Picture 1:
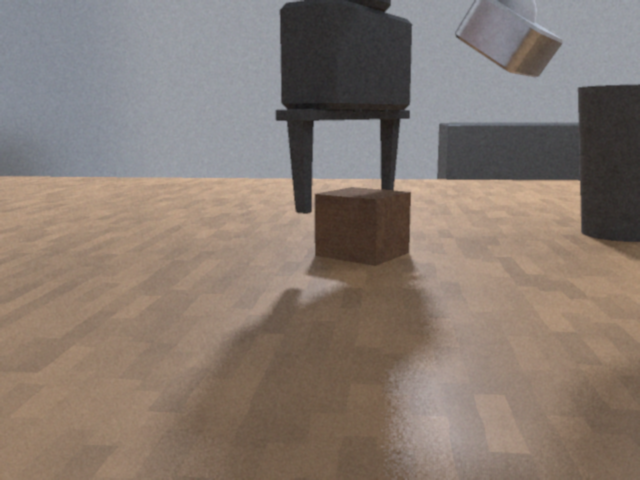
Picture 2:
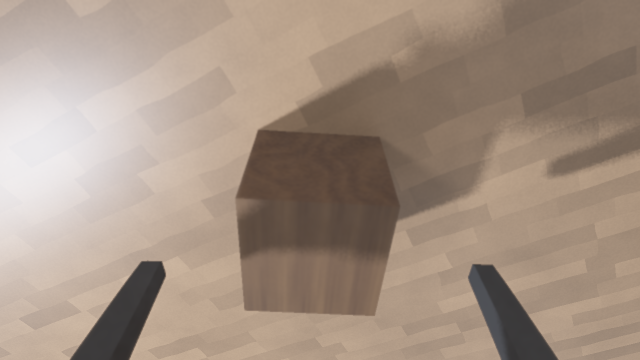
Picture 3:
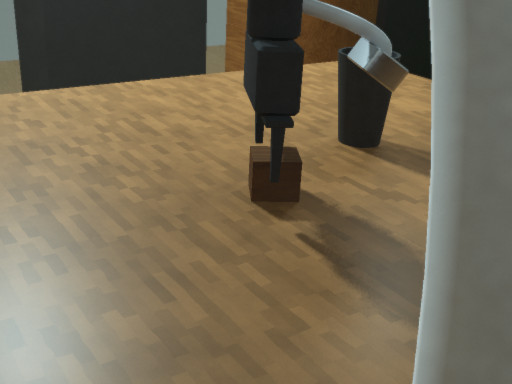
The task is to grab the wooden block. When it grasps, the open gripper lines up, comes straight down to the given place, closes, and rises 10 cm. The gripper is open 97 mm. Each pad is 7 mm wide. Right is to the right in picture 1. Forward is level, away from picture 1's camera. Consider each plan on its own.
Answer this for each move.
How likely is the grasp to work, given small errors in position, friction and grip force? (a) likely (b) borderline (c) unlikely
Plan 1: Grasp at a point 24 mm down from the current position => a
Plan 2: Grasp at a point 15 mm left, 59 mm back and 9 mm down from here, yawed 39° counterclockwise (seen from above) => c
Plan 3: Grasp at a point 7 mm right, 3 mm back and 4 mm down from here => a
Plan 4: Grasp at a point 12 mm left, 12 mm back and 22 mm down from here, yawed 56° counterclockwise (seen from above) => c
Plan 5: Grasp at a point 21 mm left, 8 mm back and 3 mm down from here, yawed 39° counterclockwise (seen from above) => c
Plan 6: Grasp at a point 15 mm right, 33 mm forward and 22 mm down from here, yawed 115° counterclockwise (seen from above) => c
